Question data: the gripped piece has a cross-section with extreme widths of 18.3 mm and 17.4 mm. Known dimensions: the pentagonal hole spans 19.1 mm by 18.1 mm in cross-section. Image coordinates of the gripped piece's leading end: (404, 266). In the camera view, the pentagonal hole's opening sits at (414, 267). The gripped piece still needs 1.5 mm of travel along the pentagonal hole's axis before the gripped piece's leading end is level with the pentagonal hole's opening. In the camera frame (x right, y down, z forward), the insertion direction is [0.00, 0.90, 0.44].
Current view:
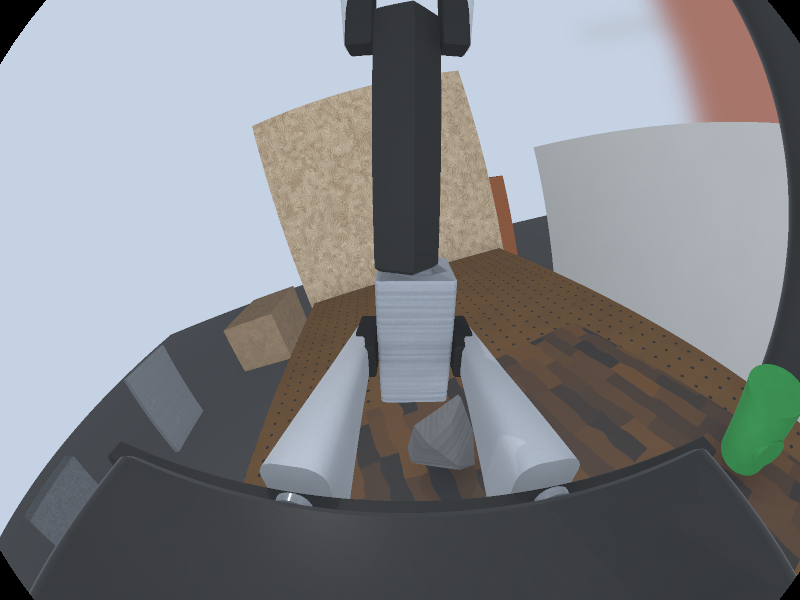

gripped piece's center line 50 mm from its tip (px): (404, 91)
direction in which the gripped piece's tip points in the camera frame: [0.00, 0.91, 0.42]
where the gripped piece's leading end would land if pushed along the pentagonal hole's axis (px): (404, 271)
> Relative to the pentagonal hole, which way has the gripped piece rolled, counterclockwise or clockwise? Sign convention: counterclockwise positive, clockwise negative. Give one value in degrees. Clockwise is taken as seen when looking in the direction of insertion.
14
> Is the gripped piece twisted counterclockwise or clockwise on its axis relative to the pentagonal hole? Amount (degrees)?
counterclockwise, 14°
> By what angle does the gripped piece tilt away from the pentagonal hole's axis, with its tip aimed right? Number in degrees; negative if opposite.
0
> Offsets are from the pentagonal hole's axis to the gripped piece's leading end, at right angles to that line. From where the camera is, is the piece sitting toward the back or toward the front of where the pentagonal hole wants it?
front
